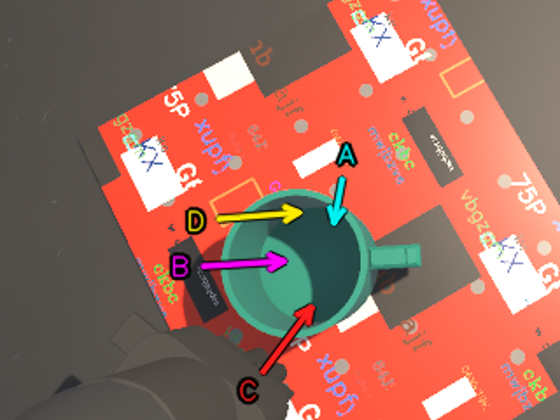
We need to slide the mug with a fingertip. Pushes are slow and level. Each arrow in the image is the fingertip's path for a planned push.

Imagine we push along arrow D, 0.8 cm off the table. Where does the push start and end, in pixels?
From [218, 218] to [299, 212]

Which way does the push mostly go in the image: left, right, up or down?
right

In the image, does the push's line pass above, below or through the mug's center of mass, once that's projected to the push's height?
Above it

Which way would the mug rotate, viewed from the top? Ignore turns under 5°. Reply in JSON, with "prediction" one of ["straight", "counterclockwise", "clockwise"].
{"prediction": "clockwise"}
